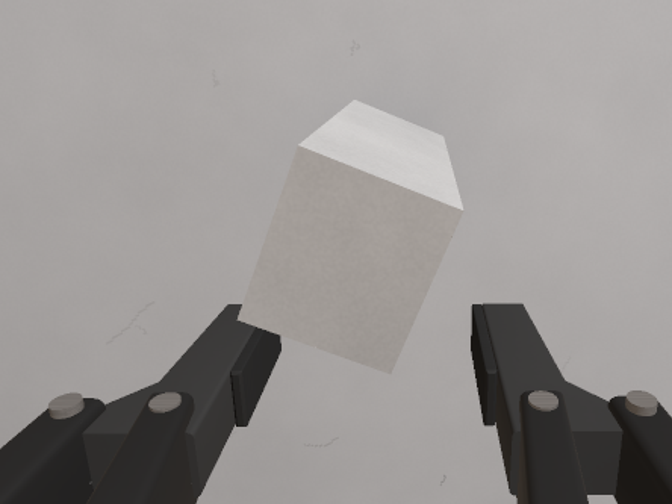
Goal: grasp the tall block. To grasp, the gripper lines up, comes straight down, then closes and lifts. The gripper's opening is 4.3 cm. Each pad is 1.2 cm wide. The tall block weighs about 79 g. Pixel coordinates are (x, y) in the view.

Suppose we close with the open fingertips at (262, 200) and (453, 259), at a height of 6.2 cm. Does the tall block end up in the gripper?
Yes.
